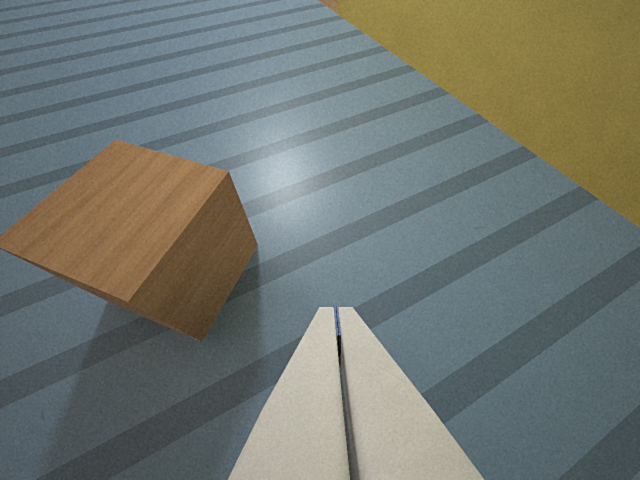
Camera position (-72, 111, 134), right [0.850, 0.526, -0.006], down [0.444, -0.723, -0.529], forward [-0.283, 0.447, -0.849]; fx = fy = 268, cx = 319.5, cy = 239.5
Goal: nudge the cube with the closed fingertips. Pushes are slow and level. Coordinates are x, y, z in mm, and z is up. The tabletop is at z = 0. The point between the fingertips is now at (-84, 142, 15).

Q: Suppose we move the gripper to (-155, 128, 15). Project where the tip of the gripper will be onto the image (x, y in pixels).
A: (197, 266)

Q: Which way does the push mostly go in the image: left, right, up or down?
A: left

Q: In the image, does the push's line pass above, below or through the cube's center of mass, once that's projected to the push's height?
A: Through it

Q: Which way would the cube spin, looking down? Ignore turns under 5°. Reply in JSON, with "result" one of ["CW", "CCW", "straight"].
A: {"result": "straight"}
